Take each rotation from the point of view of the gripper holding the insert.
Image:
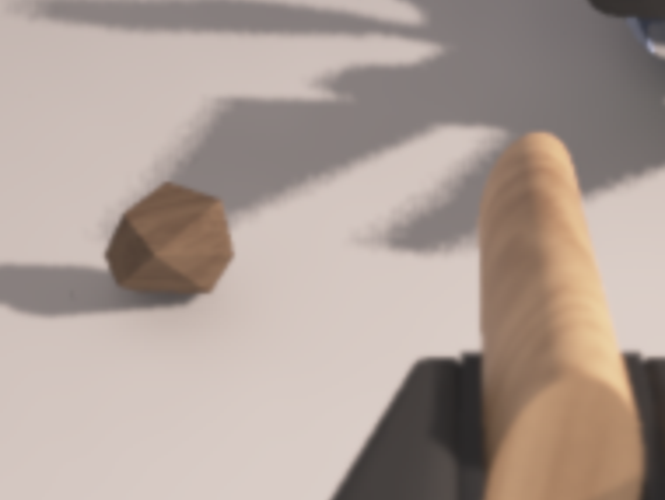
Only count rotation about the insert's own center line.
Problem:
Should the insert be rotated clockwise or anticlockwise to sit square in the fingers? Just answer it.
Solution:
Anticlockwise
